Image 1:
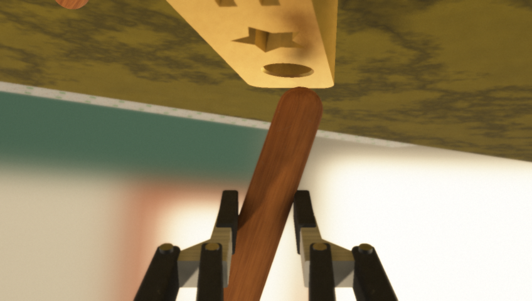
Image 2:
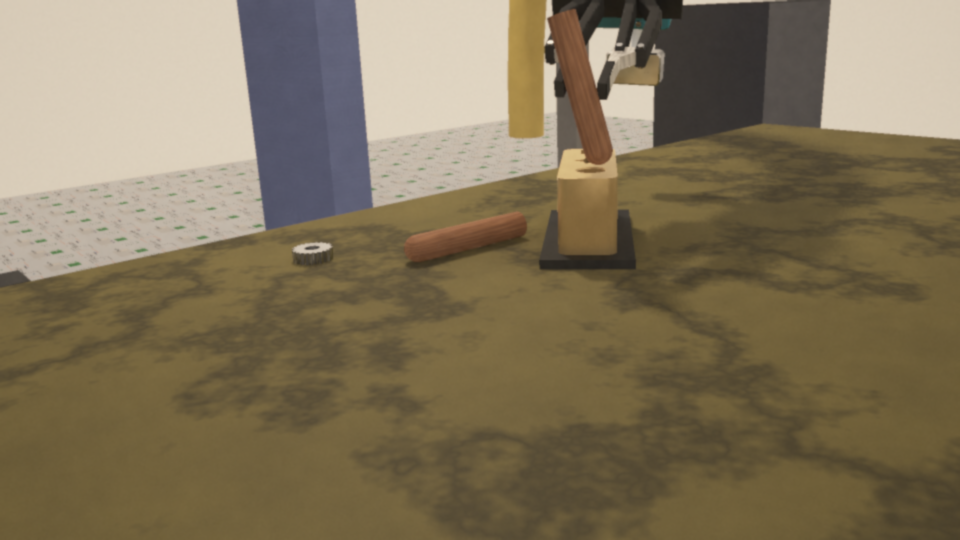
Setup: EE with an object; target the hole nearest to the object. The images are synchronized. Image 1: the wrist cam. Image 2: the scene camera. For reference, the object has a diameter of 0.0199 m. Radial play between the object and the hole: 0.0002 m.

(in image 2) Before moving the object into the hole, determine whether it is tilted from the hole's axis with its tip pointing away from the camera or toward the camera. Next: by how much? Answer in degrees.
toward, 4 degrees
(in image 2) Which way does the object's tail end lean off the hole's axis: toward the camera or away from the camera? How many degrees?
away, 4 degrees
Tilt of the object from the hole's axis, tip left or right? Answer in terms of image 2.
right
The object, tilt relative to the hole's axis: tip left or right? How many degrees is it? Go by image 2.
right, 15 degrees
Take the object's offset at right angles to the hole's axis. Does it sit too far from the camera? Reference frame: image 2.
No.
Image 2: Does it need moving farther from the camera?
Yes.
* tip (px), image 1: (307, 88)
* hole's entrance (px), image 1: (287, 70)
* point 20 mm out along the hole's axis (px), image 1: (284, 117)
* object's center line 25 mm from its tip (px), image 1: (288, 143)
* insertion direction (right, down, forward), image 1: [0.06, -0.99, 0.10]
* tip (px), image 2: (602, 164)
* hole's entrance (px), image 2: (591, 169)
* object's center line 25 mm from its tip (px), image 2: (592, 129)
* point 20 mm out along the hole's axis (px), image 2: (591, 141)
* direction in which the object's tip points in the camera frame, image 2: [0.29, 0.94, 0.19]
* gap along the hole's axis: 5.5 mm
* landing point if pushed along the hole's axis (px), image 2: (602, 172)
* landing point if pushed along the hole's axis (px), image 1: (307, 76)
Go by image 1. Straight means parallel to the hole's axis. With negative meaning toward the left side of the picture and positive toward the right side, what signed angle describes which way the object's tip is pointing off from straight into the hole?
+16°
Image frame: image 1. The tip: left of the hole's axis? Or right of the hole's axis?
right
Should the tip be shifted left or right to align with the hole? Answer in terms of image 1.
left
